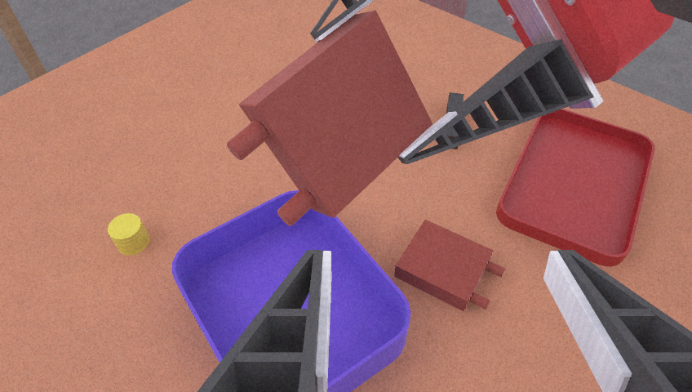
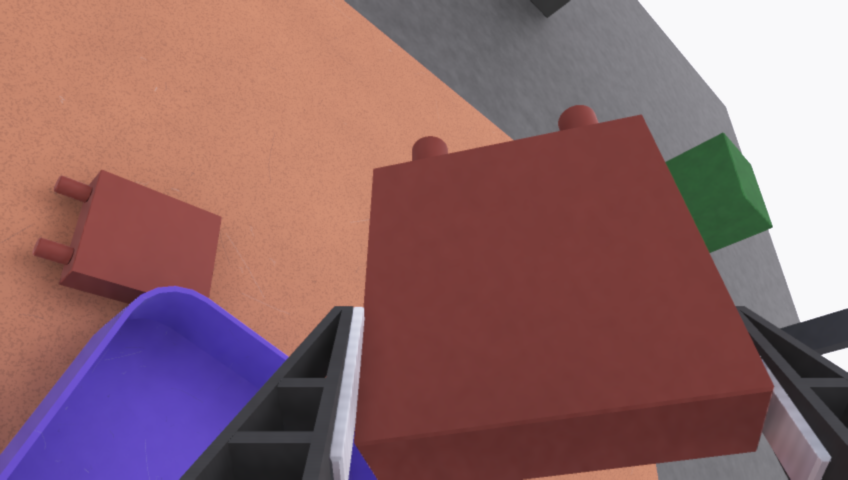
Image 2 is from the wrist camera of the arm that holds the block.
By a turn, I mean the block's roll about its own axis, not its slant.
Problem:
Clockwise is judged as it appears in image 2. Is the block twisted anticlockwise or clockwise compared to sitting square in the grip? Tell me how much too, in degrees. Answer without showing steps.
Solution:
Anticlockwise, 13 degrees
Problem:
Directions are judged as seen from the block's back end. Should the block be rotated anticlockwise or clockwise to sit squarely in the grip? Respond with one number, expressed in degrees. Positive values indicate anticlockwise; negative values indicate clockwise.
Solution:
-13
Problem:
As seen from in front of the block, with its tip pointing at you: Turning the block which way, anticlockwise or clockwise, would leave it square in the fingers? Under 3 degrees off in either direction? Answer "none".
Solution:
Anticlockwise
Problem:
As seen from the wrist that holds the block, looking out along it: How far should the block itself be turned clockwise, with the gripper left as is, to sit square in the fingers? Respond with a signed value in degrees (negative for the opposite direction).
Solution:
+13
